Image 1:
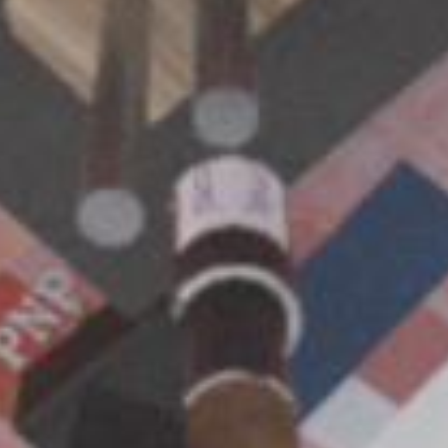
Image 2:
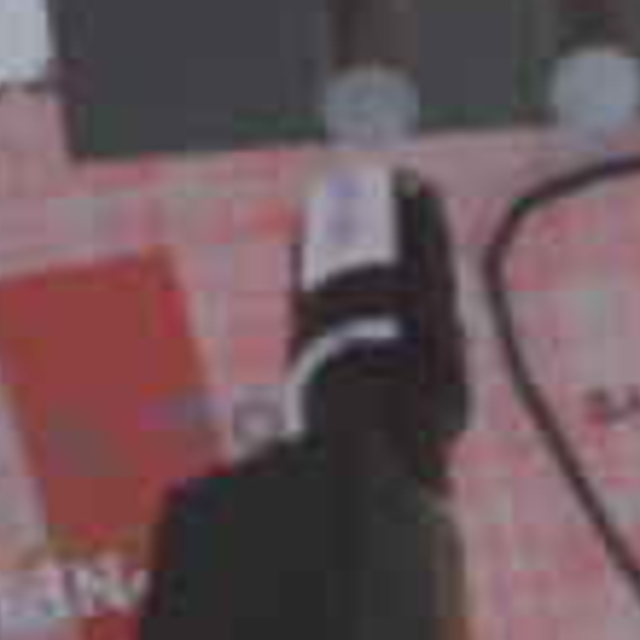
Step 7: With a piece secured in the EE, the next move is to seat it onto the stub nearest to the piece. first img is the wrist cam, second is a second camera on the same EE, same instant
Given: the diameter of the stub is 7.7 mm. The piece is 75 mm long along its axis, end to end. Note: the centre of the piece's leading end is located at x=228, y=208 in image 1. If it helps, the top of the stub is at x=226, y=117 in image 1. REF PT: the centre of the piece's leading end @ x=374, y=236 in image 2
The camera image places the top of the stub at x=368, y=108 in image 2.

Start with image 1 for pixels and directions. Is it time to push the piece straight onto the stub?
Yes. It's lined up and straight, so push it straight on.
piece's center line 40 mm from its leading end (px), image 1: x=239, y=438
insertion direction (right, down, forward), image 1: [-0.07, -0.36, 0.93]
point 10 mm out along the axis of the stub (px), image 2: x=369, y=165
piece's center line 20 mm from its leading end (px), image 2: x=377, y=384
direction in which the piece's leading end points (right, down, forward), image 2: [-0.06, -0.38, 0.92]
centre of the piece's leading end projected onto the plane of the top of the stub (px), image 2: x=372, y=107
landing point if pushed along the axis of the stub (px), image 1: x=224, y=119
